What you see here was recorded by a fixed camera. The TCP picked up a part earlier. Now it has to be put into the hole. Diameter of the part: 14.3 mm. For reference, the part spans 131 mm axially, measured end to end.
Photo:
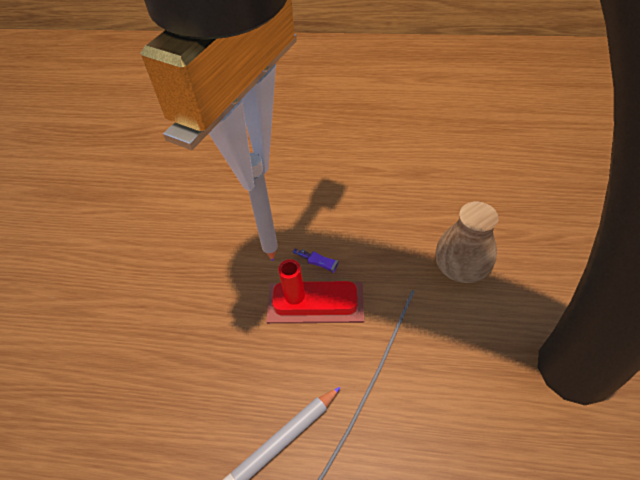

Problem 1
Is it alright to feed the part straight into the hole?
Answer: No. Shift the part 13.4 mm right and 8.6 mm to the near side. Then guide it straight in.
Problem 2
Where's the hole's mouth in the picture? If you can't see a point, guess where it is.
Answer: (289, 268)
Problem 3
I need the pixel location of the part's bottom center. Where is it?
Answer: (272, 260)
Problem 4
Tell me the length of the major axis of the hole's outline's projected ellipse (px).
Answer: 16
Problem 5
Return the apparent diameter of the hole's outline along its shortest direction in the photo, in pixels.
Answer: 14
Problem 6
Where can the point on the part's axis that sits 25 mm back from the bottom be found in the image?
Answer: (269, 245)
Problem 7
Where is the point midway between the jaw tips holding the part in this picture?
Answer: (256, 179)
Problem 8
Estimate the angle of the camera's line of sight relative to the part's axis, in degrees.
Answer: 34.5
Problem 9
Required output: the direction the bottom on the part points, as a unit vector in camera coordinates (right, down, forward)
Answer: [0.04, 0.59, 0.81]
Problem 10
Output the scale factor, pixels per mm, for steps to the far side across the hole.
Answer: 0.9
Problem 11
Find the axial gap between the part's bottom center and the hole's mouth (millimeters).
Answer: 6.5
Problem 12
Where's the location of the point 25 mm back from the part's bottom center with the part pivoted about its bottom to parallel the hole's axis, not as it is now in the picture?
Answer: (269, 245)
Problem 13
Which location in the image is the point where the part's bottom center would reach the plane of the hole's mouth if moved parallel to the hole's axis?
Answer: (273, 264)
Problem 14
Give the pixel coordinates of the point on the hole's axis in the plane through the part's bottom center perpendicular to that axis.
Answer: (288, 264)
